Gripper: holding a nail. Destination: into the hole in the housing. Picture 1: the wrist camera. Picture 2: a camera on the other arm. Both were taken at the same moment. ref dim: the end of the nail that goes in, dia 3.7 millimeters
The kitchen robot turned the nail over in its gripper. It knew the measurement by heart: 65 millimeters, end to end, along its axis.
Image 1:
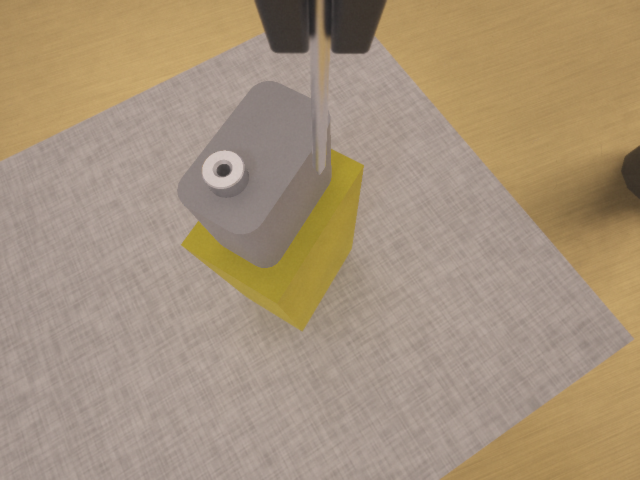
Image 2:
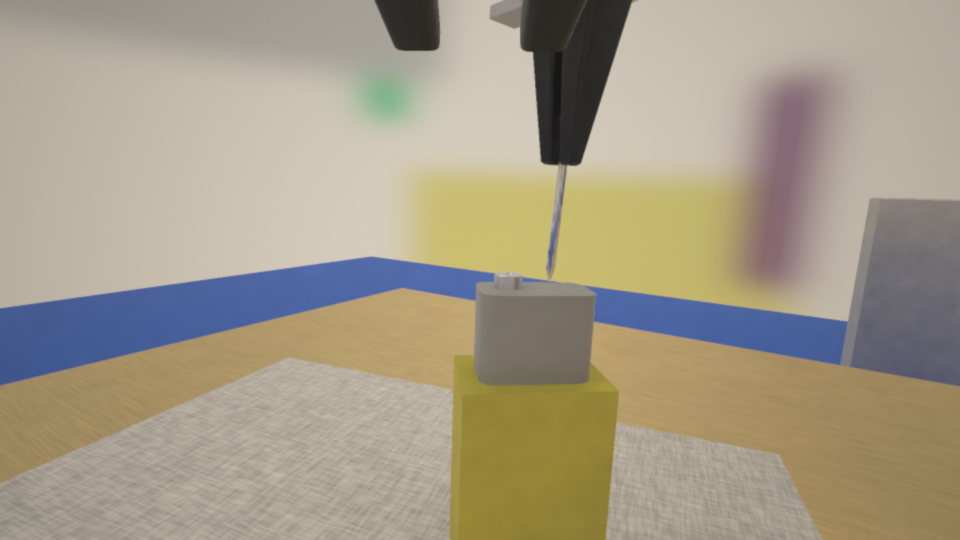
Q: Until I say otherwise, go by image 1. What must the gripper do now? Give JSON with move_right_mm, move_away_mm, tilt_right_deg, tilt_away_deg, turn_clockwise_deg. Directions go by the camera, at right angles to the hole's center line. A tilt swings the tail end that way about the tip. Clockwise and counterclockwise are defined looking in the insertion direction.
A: {"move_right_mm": -26.4, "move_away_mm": 12.5, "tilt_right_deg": -3, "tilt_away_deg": -1, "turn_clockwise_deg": 0}
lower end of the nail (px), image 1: [319, 174]
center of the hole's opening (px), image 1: [222, 168]
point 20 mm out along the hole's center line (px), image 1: [200, 129]
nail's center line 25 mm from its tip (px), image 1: [319, 119]
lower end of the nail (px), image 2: [549, 282]
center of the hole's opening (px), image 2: [508, 273]
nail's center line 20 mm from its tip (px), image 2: [554, 234]
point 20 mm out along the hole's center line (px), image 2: [510, 231]
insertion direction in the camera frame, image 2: [-0.03, 0.99, 0.17]
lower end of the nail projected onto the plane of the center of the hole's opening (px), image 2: [548, 285]
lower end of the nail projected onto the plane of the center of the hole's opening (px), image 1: [319, 177]

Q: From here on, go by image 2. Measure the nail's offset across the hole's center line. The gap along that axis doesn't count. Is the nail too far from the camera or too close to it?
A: Too close to the camera, by 23.0 mm.

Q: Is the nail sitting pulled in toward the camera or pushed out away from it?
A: Pulled in toward the camera, 23.0 mm.
